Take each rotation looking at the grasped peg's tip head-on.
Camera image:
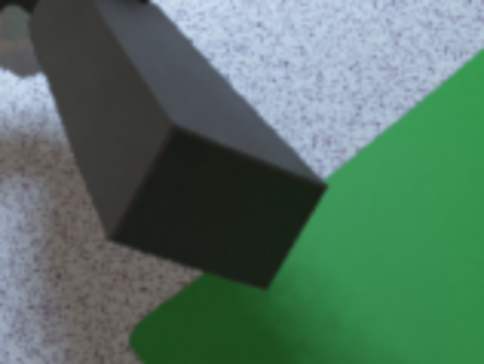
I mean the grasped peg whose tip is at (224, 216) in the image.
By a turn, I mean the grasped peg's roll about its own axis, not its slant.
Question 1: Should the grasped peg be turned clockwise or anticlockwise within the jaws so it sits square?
clockwise
